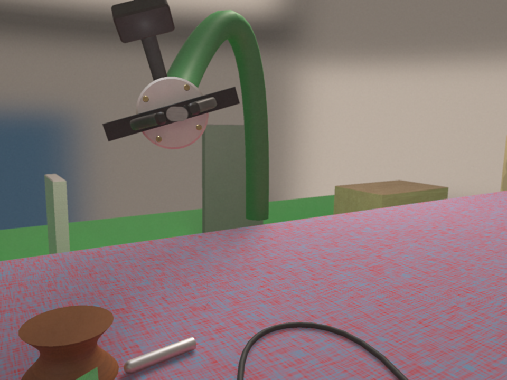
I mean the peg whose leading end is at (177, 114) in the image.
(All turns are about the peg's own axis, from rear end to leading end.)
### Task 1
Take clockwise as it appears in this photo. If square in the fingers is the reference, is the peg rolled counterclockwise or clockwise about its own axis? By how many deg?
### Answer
clockwise, 17.0°

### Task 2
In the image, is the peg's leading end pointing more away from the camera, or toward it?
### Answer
toward

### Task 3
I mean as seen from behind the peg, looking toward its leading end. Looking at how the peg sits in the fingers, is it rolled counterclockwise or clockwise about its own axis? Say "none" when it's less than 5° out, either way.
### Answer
counterclockwise
